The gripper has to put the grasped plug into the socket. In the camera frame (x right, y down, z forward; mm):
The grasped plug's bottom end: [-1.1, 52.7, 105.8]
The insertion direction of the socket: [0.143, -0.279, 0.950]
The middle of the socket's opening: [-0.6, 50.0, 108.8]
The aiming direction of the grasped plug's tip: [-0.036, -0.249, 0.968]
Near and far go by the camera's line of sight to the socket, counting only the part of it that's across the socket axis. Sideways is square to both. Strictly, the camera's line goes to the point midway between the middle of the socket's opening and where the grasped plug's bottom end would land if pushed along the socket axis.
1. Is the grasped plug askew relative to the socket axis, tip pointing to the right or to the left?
left
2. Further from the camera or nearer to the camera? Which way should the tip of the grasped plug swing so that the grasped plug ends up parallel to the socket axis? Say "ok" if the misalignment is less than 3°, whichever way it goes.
nearer
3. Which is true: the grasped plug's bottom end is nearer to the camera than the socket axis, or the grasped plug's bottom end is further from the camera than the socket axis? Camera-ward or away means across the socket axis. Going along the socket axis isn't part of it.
further
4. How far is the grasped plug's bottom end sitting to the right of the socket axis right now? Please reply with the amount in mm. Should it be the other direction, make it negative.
0.4
